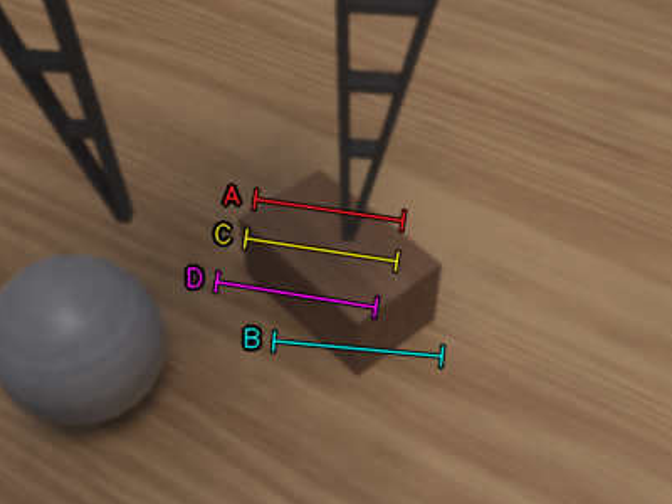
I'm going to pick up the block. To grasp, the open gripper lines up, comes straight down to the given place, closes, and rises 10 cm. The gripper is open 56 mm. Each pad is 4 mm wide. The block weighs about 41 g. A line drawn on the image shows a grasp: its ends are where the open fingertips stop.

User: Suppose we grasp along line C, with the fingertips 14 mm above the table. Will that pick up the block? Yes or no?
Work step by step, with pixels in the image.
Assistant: Open fingertips: (245, 238) and (396, 261)
Way in: a finger hits the block at (404, 235).
Answer: No
